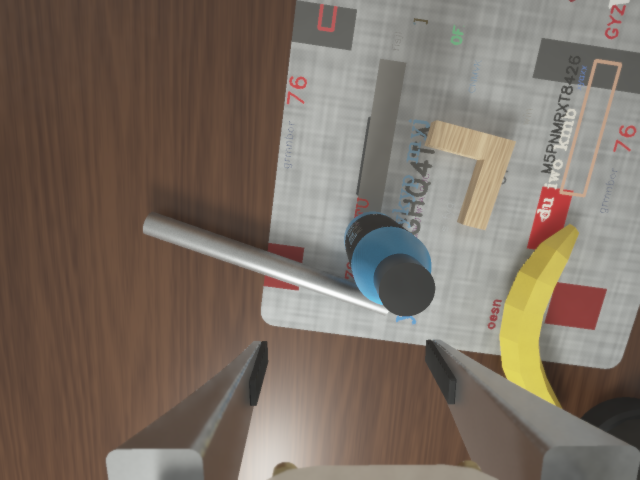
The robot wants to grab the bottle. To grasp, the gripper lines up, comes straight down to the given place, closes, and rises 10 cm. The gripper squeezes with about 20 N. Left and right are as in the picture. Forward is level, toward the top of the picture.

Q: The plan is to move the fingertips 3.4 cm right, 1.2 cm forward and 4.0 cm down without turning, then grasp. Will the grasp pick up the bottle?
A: Yes

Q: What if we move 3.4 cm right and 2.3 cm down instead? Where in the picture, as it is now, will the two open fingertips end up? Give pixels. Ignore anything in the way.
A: (348, 327) and (485, 326)

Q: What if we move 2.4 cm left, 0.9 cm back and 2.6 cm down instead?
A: (226, 342) and (359, 341)
